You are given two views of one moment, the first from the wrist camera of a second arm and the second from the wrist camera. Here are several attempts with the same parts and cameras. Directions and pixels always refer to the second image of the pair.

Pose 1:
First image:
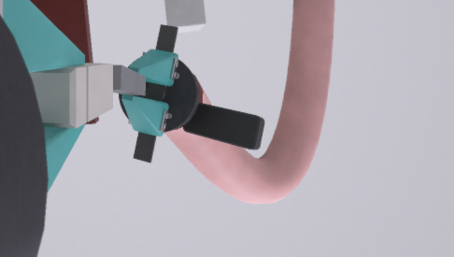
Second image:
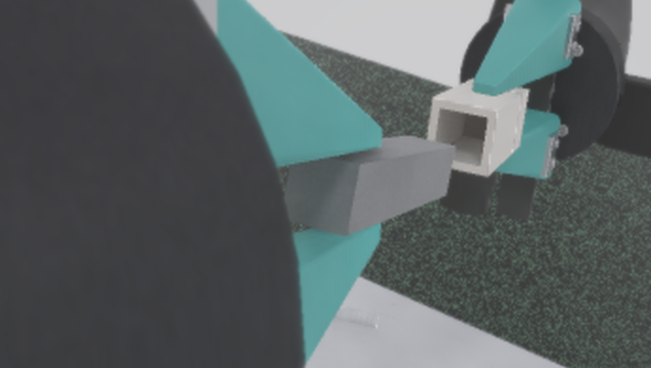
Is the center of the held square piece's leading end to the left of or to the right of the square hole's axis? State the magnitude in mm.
0 mm

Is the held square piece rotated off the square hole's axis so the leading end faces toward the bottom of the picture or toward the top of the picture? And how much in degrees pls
down, 9°

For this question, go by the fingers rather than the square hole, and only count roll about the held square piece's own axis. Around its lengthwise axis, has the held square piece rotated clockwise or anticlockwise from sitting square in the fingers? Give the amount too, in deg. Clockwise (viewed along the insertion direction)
clockwise, 11°

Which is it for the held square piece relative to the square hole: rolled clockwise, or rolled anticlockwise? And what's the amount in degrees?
0°

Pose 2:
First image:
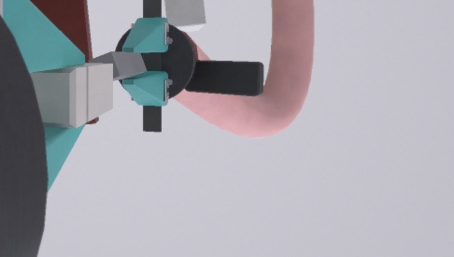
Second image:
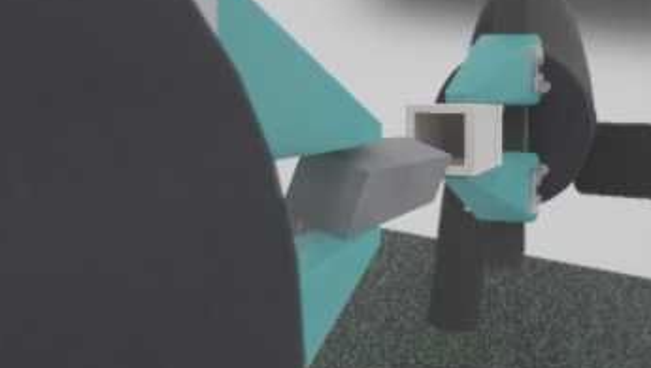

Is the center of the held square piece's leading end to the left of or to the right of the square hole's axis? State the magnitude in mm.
0 mm

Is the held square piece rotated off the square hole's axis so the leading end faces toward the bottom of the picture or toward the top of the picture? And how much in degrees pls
down, 1°

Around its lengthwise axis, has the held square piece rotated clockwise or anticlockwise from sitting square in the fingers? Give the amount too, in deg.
clockwise, 21°

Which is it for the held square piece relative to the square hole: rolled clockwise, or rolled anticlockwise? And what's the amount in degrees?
clockwise, 21°
